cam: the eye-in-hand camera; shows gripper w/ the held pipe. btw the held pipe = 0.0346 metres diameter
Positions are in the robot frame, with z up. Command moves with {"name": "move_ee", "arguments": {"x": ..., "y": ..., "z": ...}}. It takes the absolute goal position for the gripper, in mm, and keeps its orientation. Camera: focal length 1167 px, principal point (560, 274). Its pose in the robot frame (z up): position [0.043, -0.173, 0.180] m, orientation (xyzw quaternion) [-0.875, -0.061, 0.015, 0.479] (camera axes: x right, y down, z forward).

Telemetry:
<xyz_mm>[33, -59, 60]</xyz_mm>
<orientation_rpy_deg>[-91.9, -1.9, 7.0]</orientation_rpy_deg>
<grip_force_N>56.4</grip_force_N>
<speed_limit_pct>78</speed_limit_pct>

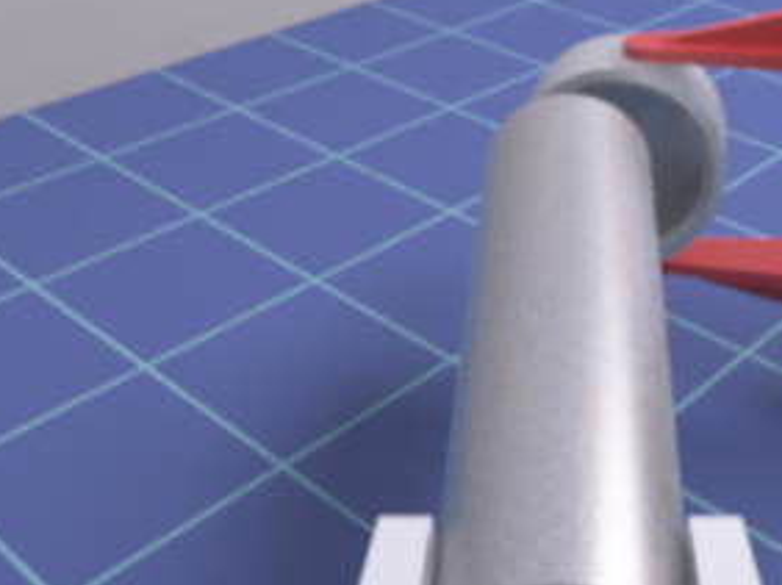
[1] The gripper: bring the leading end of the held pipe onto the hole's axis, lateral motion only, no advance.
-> {"name": "move_ee", "arguments": {"x": 43, "y": -59, "z": 57}}
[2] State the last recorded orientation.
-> [-91.9, -1.9, 7.0]
